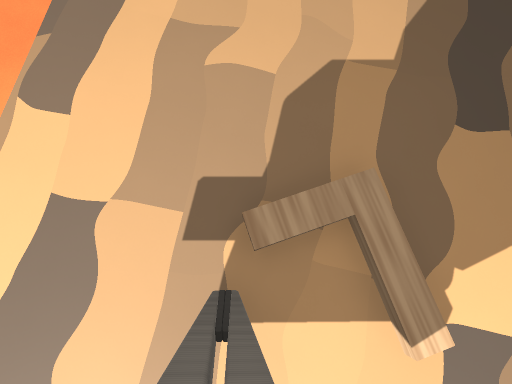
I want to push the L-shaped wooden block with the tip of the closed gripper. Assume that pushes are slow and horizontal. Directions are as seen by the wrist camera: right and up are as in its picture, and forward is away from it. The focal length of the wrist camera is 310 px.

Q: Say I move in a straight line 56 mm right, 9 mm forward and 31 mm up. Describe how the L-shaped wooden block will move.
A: It slides, and turns clockwise by about 5° (seen from above).

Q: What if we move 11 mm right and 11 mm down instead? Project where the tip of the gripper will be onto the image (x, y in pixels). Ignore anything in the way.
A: [251, 321]
